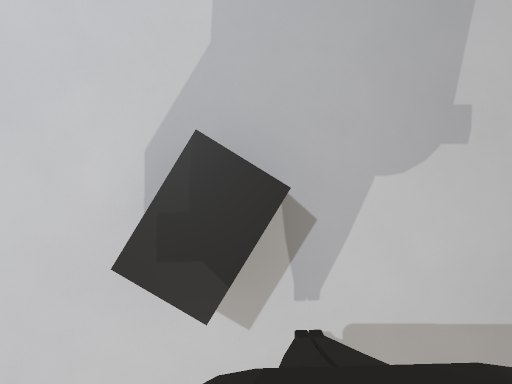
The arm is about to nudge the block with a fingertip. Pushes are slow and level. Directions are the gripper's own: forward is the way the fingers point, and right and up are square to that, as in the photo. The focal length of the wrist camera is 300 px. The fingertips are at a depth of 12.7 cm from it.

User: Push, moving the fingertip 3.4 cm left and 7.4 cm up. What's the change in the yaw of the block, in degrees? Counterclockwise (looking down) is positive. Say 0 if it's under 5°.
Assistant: 37
